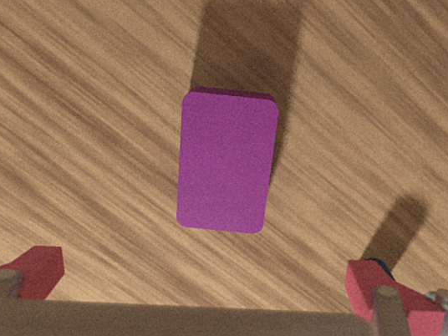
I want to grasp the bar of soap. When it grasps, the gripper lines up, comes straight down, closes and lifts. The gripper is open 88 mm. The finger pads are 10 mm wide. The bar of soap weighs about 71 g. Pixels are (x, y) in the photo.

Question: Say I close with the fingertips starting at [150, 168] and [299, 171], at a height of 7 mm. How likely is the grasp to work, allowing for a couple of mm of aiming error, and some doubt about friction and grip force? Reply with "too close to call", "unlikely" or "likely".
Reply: likely
